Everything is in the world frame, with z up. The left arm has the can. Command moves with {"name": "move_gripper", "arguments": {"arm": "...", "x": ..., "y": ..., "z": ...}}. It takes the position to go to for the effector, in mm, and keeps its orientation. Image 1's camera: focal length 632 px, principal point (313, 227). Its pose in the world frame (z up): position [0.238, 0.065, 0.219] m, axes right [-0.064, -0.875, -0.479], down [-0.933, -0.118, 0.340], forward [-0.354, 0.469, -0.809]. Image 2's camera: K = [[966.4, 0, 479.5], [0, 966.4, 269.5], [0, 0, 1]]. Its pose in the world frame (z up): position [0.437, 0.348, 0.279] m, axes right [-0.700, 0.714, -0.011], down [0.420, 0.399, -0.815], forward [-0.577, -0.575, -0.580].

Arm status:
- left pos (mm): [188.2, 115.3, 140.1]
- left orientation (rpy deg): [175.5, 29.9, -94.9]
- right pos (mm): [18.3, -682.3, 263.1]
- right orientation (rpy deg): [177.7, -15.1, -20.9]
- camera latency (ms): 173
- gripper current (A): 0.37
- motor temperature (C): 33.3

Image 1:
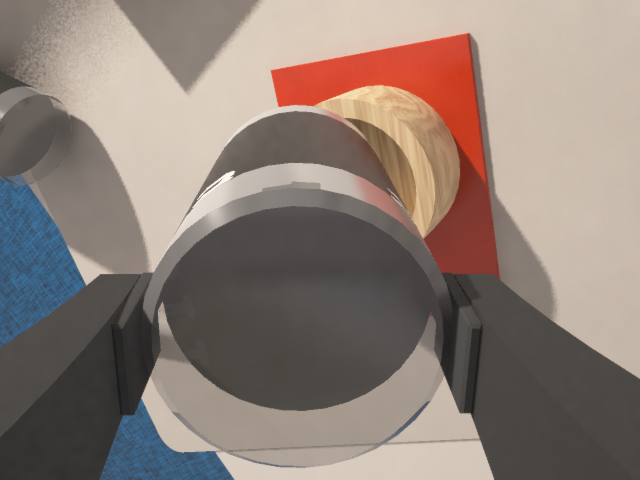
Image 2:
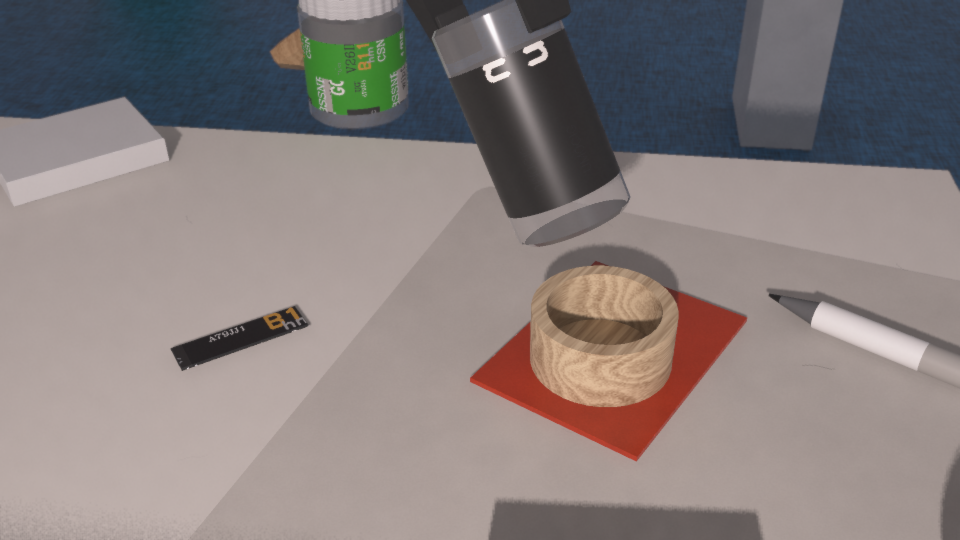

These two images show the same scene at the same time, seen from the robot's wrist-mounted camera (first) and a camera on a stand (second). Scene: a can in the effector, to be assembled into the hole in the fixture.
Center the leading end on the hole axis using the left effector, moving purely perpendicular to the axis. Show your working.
Now at [188.2, 115.3, 140.1]
Move by [-13.9, 6.8, 0.0]
x: 188.2 - 13.9 = 174.3
y: 115.3 + 6.8 = 122.1
z: 140.1 + 0.0 = 140.1
So: {"name": "move_gripper", "arguments": {"arm": "left", "x": 174.3, "y": 122.1, "z": 140.1}}
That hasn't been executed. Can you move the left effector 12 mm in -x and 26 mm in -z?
{"name": "move_gripper", "arguments": {"arm": "left", "x": 176.2, "y": 115.3, "z": 114.1}}
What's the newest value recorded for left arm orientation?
[175.5, 29.9, -94.9]
